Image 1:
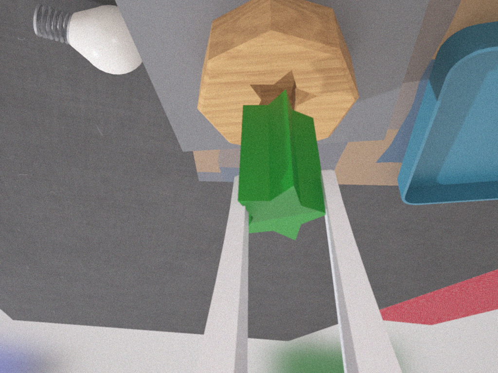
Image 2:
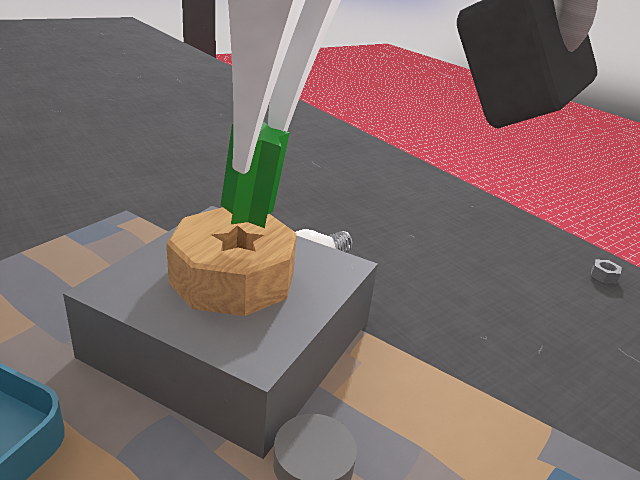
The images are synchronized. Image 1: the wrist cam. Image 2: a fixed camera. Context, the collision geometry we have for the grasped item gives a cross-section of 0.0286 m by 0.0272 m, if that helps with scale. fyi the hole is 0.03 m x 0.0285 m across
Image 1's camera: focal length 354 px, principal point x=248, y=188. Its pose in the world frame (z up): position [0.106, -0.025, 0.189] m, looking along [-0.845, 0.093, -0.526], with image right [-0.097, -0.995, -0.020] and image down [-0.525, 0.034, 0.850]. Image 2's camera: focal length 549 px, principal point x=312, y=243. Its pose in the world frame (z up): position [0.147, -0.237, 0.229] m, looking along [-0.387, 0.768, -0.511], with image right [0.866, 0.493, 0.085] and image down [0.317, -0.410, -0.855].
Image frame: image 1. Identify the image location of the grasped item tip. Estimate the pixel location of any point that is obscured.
x=275, y=120
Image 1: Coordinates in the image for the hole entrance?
x=280, y=98
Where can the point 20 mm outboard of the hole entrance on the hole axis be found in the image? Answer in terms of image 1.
x=282, y=133
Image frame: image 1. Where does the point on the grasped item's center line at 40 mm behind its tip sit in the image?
x=278, y=197
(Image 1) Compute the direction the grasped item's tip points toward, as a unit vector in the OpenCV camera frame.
[0.02, -0.76, 0.65]
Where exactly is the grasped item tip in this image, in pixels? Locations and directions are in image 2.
x=247, y=213
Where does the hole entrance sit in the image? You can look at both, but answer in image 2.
x=237, y=239
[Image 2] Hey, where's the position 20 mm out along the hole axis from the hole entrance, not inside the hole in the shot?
x=238, y=206
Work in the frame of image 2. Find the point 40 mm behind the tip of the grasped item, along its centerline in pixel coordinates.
x=259, y=146
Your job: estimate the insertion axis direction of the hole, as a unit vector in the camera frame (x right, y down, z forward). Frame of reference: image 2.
[-0.08, 0.86, 0.51]
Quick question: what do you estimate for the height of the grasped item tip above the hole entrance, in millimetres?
16.3 mm
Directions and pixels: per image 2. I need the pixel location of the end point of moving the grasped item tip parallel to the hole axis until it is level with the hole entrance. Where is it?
x=246, y=239
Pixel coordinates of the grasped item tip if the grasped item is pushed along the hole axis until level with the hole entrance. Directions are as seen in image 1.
x=274, y=91
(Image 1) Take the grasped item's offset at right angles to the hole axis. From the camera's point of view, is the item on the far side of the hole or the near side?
The near side
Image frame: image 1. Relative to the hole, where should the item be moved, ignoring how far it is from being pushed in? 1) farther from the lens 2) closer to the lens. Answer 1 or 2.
1
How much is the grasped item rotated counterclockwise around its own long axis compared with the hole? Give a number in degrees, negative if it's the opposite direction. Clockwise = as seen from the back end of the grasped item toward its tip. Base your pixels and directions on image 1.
0
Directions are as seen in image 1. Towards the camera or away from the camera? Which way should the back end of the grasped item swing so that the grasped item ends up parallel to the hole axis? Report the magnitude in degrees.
Away, 9°
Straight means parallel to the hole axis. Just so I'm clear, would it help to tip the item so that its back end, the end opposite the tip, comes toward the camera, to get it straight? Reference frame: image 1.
No
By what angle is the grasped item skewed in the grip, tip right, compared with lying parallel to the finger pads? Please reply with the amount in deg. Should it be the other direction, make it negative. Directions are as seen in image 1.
0
